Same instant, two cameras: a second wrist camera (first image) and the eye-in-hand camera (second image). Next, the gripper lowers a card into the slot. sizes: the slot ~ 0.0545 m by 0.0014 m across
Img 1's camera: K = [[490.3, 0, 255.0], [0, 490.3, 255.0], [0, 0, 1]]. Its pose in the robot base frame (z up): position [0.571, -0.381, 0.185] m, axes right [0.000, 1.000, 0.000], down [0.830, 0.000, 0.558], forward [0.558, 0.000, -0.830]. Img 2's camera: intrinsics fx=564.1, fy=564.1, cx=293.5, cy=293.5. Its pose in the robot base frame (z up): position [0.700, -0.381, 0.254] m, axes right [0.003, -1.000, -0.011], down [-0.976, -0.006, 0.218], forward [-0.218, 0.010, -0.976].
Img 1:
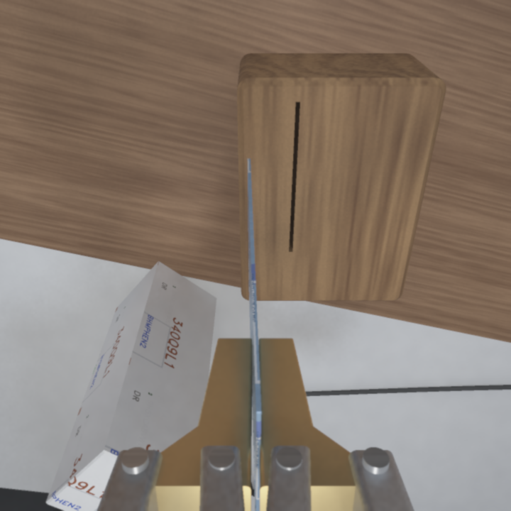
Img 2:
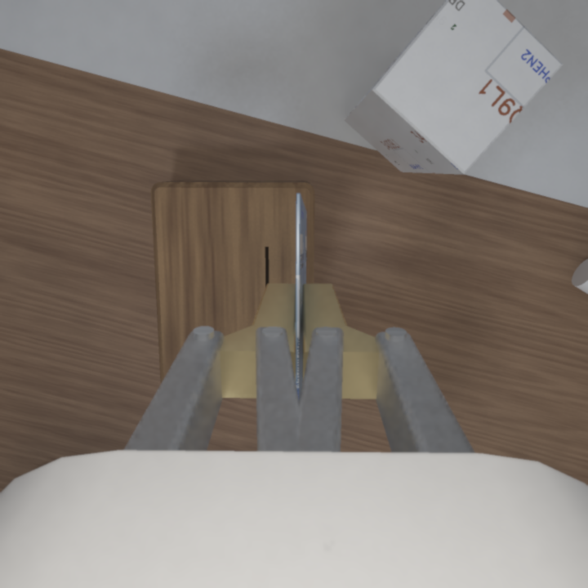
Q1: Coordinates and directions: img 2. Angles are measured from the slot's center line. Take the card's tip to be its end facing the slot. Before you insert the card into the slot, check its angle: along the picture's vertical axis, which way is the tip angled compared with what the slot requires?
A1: Down
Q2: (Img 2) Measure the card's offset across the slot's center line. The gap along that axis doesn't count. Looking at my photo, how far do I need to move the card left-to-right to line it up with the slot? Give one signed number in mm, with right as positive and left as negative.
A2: -14.9 mm
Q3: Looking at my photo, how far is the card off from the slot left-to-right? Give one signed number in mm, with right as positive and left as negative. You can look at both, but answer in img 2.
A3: +14.9 mm
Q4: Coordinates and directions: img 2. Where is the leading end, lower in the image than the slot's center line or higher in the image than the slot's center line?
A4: Higher
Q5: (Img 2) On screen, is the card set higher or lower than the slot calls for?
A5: higher
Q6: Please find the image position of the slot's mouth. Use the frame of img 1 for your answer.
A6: [294, 183]
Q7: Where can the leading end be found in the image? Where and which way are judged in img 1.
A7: [249, 228]
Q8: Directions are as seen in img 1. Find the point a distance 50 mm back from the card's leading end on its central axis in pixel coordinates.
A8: [253, 345]
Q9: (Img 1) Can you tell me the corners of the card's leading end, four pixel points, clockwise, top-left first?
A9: [247, 162], [250, 162], [251, 282], [248, 282]
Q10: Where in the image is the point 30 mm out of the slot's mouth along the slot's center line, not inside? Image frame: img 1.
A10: [300, 230]
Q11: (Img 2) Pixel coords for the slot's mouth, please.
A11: [267, 314]
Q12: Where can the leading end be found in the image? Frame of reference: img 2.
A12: [305, 283]
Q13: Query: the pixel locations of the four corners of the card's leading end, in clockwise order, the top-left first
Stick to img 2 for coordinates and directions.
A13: [304, 216], [306, 216], [305, 348], [303, 348]
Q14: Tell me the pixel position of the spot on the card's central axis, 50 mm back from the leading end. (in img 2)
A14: [301, 295]
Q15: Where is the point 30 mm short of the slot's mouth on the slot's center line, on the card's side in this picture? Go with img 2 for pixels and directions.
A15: [262, 336]
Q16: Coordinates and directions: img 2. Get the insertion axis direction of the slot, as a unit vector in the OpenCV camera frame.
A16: [0.01, -0.22, 0.98]
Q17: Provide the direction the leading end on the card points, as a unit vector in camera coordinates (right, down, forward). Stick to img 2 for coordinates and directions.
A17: [0.04, -0.09, 0.99]
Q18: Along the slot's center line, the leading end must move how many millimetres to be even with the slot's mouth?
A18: 5.5 mm
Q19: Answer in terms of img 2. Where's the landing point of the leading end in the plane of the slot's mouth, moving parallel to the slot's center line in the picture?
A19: [304, 280]
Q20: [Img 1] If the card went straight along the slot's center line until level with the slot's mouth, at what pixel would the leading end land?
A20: [249, 220]
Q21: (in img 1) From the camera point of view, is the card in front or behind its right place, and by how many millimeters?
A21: Behind, 13.0 mm
